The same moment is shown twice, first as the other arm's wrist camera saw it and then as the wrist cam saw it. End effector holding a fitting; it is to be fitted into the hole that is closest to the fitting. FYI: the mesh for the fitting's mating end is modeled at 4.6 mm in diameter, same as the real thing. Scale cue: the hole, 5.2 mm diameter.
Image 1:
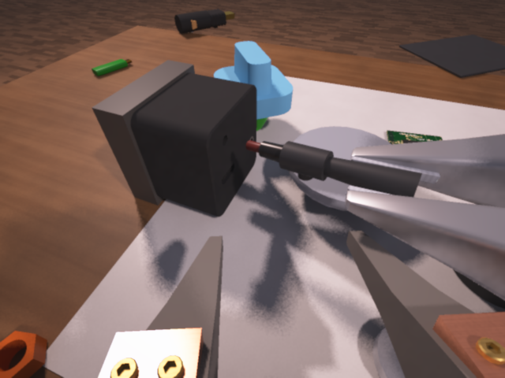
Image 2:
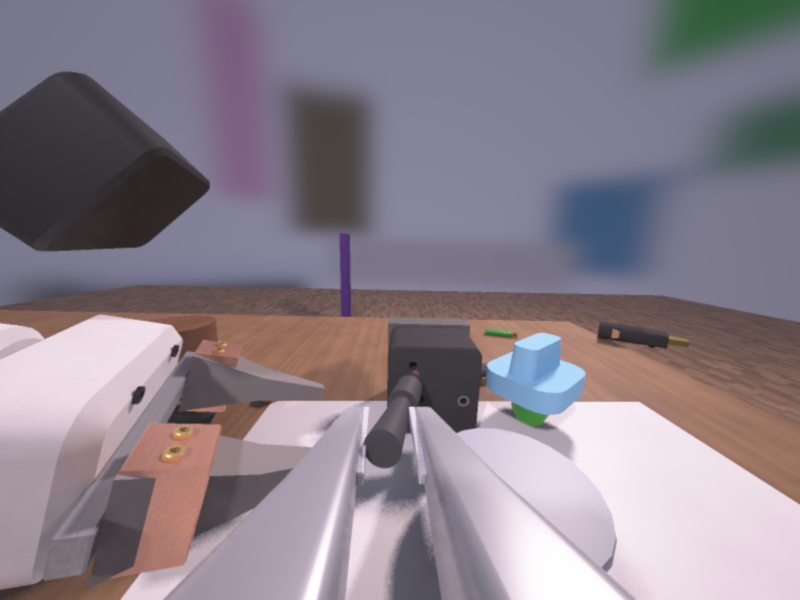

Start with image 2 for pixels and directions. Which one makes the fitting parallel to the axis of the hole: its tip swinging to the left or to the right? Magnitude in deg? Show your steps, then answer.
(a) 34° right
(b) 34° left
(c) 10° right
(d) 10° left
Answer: Tip at [415, 374]
50 mm back along its center line: [396, 416]
If it were straight, that would be at [420, 435]
The difference has a component of 22.4 px to the left
At about 2.63 px/mm, that's 22.4 / 2.63 = 8.5 mm
Its back end leans asin(8.5 / 50) = 10° that way, so its tip points to the right
Final answer: d
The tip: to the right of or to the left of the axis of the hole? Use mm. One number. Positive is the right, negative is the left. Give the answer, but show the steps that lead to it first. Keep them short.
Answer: Tip at [415, 374], hole at [413, 365]
Gap along the axis ≈ 11.9 mm
Pushed straight in, it lands at [414, 365]
Its miss has a component of 1.3 px to the right
Scale that way ≈ 1.67 px/mm
Offset = 1.3 / 1.67 = 0.8 mm
Final answer: 0.8
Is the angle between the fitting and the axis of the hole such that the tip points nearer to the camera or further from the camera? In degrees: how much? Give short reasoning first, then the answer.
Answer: Tip at [415, 374]
50 mm back along its center line: [396, 416]
If it were straight, that would be at [420, 435]
The difference has a component of 18.6 px nearer to the camera
At about 2.34 px/mm, that's 18.6 / 2.34 = 7.9 mm
Its back end leans asin(7.9 / 50) = 9° that way, so its tip points further from the camera
Final answer: 9° further
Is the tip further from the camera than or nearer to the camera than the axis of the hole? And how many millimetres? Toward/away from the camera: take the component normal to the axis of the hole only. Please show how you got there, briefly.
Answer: Image 2: tip at [415, 374], hole at [413, 365]
Image 1: tip at [248, 145], hole at [225, 140]
Let g be the gap along the axis, d the offset away from image 2's camera, and s the offset to the right in image 2
s ≈ 0.8 mm
In image 2 it looks 4.8 mm out along the axis: 0.42 g + 0.91 d - 0.01 s = 4.8
In image 1 it looks 11.0 mm out along the axis: 0.92 g + 0.29 d + 0.28 s = 11.0
Solving: g = 11.8 mm, d = -0.1 mm
Final answer: 0.1 mm nearer
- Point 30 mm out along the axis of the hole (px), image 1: [284, 155]
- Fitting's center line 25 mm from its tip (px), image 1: [296, 157]
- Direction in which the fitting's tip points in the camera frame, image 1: [-0.82, -0.30, 0.48]
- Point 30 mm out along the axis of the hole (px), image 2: [415, 392]
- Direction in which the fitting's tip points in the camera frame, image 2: [0.20, -0.05, 0.98]
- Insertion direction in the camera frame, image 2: [0.01, -0.20, 0.98]
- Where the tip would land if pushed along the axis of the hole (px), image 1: [225, 139]
